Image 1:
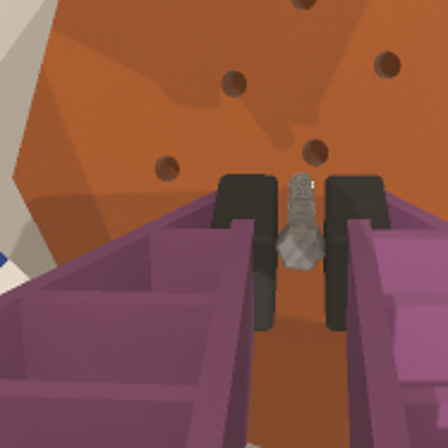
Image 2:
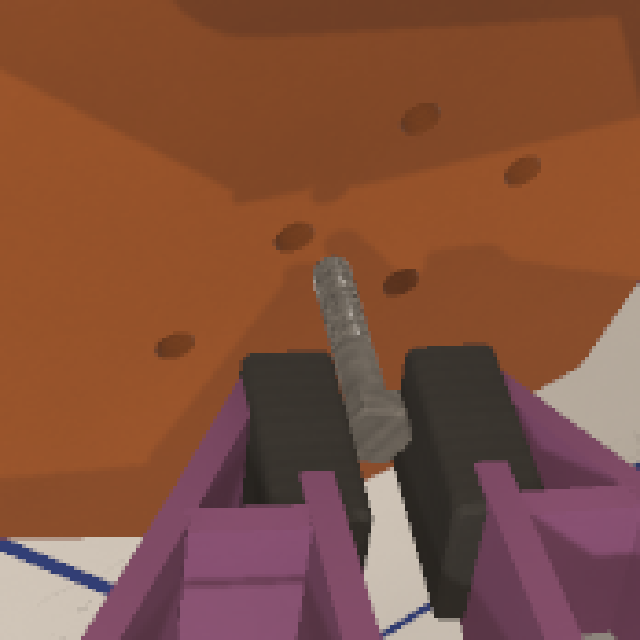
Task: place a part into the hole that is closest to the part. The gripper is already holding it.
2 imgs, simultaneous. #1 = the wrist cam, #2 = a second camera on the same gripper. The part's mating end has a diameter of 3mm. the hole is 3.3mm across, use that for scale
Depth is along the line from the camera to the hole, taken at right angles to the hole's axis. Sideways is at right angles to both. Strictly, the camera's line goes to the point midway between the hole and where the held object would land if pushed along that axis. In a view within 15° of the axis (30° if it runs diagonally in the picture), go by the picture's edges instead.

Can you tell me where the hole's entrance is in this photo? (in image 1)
(315, 152)

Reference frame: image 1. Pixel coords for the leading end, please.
(301, 183)

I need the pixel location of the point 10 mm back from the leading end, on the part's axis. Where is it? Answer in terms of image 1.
(301, 215)

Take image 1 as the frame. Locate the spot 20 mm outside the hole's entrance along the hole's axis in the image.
(278, 170)

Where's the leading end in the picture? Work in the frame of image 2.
(331, 271)

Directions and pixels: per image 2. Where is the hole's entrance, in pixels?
(294, 237)

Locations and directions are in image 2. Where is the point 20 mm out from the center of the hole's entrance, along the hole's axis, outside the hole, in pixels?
(383, 439)

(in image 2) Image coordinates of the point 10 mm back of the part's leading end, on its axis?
(353, 353)

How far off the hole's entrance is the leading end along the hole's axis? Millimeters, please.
6 mm

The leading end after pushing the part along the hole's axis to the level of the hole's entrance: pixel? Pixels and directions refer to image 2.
(303, 210)

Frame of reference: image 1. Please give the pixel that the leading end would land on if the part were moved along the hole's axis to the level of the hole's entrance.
(312, 177)

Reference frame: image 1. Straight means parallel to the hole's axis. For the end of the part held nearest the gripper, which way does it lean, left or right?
right

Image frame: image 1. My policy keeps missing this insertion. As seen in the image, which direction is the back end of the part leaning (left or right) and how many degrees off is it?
Right, 12 degrees

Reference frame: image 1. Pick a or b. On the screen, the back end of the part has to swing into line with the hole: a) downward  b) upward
b

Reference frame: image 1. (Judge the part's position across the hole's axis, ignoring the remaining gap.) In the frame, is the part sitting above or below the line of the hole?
Below

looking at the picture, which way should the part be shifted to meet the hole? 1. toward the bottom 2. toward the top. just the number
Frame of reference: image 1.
2
